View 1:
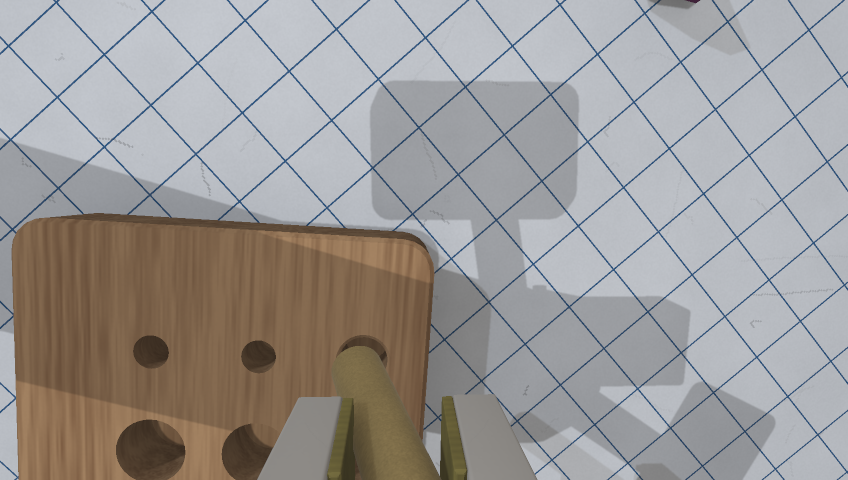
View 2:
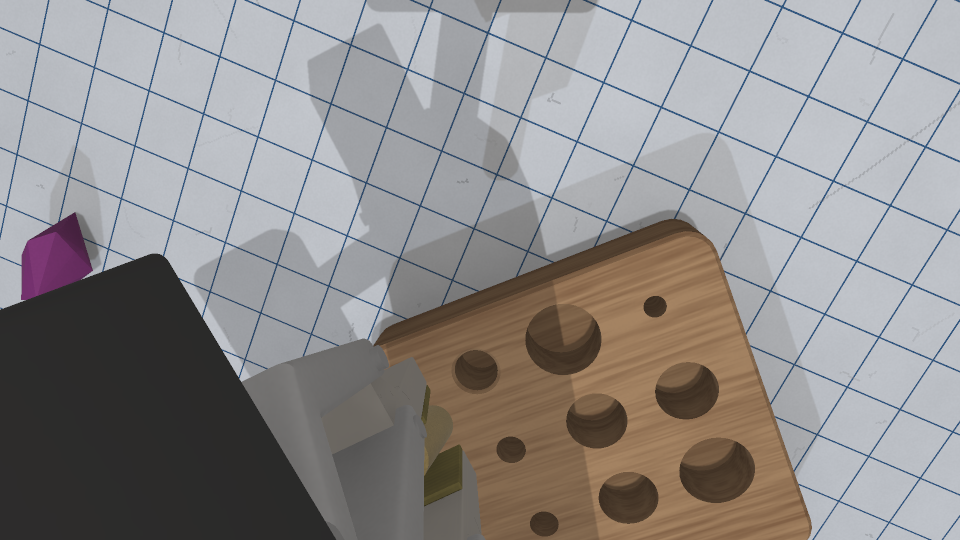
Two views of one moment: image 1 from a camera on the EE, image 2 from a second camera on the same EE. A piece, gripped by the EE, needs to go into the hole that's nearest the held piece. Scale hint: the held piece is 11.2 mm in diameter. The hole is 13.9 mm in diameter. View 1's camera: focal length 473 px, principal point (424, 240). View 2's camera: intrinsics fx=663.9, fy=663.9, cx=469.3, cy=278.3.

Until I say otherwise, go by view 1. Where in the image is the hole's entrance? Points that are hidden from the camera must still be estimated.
(363, 361)
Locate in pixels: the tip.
(355, 366)
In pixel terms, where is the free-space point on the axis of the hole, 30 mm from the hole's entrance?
(353, 410)
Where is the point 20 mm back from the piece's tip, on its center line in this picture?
(376, 419)
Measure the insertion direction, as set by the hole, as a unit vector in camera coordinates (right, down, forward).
[-0.05, -0.12, 0.99]
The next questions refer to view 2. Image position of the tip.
(433, 424)
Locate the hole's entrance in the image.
(475, 371)
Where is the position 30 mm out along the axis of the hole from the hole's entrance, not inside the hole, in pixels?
(466, 413)
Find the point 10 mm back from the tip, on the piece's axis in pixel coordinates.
(428, 430)
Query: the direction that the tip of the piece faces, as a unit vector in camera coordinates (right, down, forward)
[0.09, 0.06, 0.99]
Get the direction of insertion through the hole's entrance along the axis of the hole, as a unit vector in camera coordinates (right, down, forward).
[0.09, -0.26, 0.96]
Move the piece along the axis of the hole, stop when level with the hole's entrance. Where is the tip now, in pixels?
(447, 382)
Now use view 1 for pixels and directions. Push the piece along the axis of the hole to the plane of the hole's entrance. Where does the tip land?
(364, 327)
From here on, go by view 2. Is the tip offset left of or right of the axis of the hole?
Left
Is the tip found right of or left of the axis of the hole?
Left
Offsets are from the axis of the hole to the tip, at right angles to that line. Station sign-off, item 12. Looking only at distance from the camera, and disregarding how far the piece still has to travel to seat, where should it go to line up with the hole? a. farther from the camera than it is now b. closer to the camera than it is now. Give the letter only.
b
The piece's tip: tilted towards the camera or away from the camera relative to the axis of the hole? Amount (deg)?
18° away
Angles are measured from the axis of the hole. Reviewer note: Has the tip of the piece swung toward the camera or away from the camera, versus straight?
The tip has swung 18° away from the camera.
